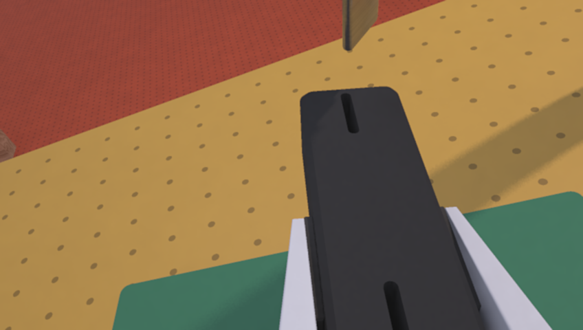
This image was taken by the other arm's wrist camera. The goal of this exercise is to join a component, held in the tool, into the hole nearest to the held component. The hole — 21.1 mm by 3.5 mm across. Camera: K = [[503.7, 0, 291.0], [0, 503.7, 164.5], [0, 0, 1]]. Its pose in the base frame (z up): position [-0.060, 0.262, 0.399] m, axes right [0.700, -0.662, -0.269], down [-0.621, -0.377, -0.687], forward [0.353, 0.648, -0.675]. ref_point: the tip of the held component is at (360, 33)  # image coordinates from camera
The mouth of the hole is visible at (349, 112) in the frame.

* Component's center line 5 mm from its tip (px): (360, 19)
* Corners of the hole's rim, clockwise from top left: (339, 94), (350, 93), (360, 132), (348, 133)
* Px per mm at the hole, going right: 3.2
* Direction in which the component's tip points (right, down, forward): [0.08, 0.65, 0.76]
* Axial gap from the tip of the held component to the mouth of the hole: 18 mm
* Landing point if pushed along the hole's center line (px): (357, 79)

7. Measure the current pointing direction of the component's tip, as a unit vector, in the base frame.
[-0.08, 0.19, -0.98]

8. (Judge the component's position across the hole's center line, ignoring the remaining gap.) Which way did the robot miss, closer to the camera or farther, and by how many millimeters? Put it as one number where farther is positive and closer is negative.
+19 mm

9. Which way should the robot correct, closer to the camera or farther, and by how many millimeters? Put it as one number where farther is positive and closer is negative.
-19 mm

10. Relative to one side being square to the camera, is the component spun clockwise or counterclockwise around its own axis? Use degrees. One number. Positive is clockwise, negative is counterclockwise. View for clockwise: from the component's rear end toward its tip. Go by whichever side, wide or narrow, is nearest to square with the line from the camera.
+26

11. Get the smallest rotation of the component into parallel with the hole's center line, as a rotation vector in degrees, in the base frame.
[-3, 6, 1]

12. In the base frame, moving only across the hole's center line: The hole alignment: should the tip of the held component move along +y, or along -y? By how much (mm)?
-y, 10 mm

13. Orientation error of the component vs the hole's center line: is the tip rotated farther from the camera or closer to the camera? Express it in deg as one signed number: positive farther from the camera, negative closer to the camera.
+6

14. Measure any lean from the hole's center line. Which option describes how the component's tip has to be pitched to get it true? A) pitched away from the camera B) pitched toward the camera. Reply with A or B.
B

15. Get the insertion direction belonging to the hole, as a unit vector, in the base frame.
[-0.18, 0.14, -0.97]

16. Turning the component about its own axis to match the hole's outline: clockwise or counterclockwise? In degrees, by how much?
Counterclockwise, 36°
